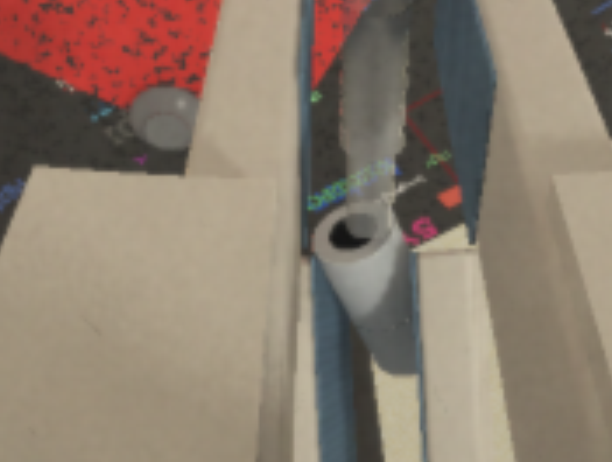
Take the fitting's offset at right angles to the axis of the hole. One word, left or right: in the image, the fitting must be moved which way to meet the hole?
left
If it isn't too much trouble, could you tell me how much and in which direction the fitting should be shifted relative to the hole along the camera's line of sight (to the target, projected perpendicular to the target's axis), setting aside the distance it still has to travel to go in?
2 mm away from the camera
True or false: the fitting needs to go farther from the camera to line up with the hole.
True
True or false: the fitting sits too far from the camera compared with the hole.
False
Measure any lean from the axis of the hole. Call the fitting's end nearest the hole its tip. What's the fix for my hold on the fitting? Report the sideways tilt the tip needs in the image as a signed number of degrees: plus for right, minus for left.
19°
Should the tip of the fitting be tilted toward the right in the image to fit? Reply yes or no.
yes
